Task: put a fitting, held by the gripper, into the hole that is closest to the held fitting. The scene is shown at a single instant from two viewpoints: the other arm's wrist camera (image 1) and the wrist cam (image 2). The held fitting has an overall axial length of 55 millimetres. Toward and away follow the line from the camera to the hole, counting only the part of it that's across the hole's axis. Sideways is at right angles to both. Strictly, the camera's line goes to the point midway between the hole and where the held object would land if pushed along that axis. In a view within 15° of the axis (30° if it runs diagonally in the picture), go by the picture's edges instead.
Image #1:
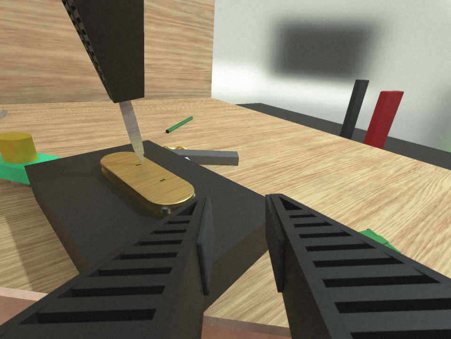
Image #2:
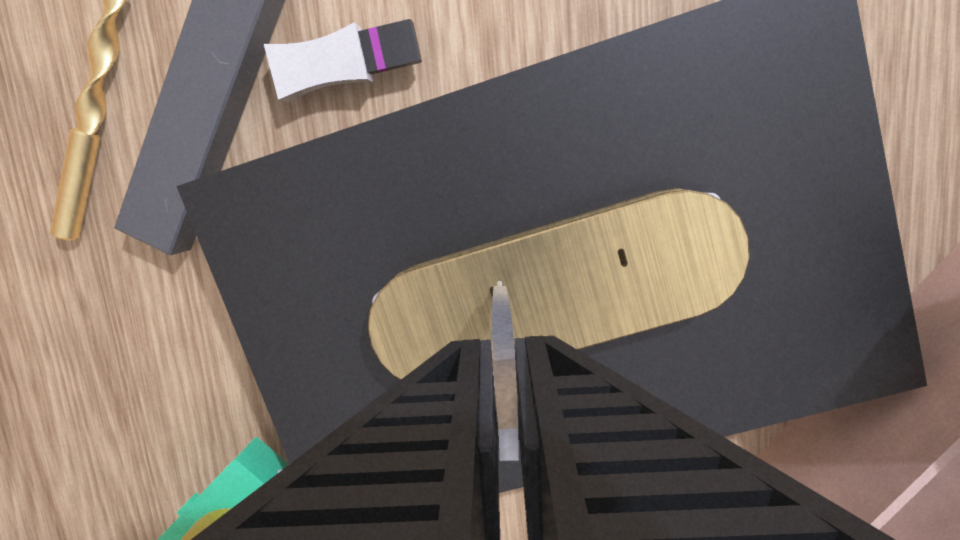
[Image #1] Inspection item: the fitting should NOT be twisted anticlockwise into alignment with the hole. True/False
False

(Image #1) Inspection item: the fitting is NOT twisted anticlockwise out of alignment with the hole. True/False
True

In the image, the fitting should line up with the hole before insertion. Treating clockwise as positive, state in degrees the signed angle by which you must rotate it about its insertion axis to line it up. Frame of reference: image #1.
-15°

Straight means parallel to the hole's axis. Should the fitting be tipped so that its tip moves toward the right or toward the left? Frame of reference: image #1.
Its tip should move toward the left.

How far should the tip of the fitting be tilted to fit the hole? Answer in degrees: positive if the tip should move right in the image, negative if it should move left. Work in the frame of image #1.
-9°

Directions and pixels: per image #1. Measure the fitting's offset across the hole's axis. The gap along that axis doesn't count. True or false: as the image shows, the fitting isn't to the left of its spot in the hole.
True

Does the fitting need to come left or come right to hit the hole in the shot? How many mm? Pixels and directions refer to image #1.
Left, 3 mm

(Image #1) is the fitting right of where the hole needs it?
yes

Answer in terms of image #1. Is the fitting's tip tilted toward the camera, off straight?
No.
